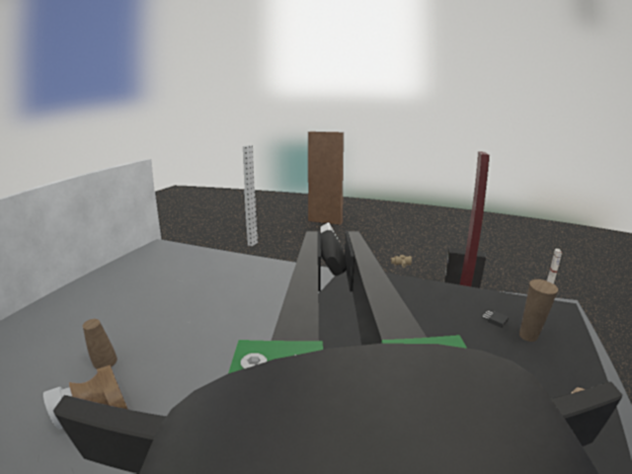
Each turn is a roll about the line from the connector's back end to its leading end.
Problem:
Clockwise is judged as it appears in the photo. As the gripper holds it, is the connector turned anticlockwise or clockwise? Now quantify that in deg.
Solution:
anticlockwise, 30°
